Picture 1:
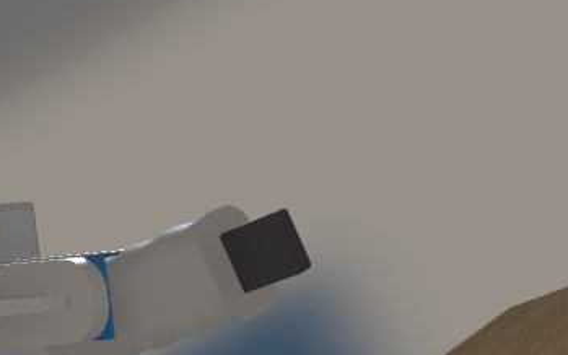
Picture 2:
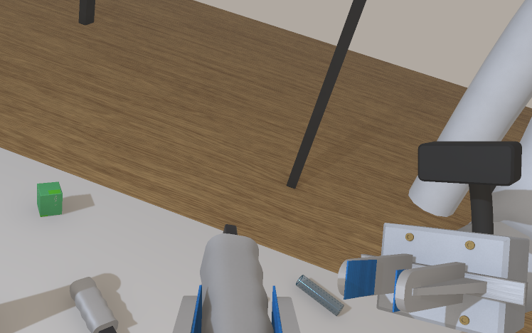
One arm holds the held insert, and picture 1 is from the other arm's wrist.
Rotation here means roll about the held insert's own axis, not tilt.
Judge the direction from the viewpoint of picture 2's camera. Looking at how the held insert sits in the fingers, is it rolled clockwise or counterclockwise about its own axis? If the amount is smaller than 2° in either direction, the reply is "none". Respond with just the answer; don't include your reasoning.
Clockwise
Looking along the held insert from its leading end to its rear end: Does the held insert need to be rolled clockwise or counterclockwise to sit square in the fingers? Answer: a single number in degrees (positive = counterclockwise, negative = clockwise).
-13
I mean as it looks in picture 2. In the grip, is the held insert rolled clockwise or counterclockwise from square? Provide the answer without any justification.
Clockwise
